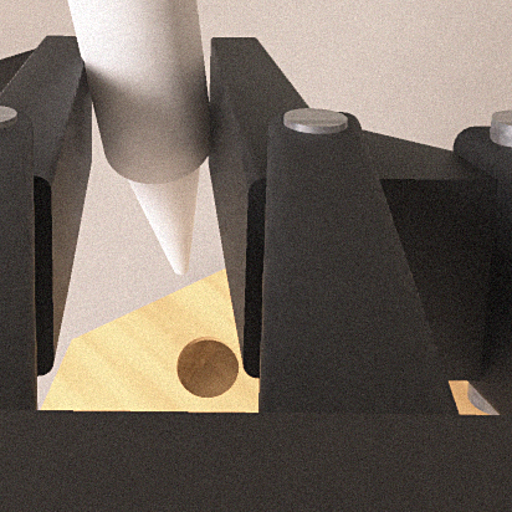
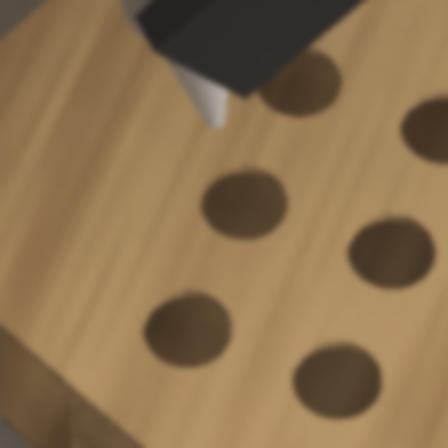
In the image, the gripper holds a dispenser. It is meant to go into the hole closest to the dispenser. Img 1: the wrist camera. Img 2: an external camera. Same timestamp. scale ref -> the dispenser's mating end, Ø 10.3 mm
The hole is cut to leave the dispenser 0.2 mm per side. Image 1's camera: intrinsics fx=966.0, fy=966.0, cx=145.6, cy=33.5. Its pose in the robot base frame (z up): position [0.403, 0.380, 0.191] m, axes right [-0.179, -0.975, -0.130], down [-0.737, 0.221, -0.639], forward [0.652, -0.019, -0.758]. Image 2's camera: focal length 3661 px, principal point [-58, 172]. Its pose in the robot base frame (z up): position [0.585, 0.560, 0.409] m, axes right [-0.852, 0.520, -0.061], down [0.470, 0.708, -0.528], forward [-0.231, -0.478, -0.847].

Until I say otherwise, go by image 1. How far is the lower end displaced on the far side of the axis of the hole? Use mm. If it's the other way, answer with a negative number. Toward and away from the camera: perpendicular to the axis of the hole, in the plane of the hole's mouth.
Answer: -3

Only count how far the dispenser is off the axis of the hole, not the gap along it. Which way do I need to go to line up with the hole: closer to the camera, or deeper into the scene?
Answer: Deeper into the scene.

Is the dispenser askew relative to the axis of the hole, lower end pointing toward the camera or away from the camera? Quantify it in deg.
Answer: 7° toward

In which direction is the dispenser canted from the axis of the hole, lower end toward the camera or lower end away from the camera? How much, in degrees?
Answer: 7° toward

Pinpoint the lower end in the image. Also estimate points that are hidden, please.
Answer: [181, 268]

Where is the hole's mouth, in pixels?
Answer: [207, 366]

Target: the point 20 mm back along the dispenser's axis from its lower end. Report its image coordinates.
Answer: [164, 173]

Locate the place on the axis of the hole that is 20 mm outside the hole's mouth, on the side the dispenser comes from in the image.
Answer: [197, 318]

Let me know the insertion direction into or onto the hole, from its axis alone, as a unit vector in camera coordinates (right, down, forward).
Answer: [0.13, 0.64, 0.76]

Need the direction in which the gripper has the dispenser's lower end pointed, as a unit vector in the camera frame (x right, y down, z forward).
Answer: [0.13, 0.73, 0.67]

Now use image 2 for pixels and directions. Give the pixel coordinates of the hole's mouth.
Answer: [187, 328]

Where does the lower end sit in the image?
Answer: [215, 120]

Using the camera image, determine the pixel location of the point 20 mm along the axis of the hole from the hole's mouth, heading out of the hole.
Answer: [186, 243]

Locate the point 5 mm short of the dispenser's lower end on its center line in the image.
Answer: [209, 98]

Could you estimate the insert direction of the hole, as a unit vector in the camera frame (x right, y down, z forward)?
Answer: [0.06, 0.53, 0.85]

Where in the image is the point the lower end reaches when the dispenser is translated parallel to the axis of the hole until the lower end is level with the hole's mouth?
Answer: [214, 319]

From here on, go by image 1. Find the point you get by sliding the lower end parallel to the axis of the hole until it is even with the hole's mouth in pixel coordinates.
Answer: [207, 386]
